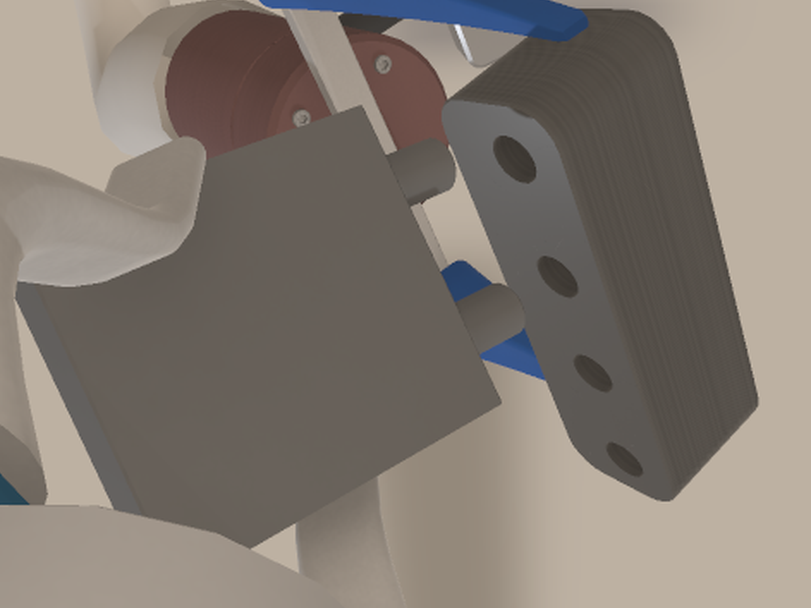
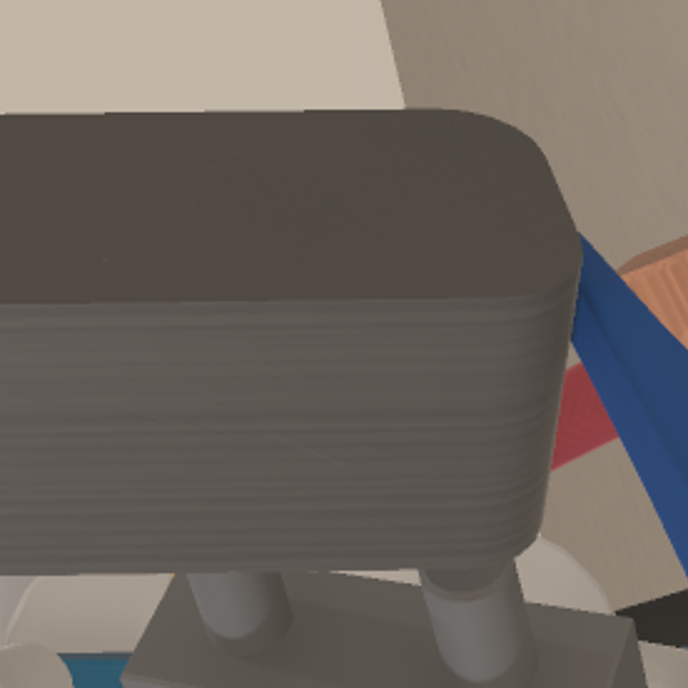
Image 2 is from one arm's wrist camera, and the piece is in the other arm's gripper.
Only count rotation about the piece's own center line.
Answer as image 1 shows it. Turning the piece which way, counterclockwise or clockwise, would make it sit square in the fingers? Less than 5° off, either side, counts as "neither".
clockwise
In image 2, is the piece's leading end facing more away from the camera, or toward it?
toward
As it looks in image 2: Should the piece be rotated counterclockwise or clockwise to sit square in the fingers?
counterclockwise
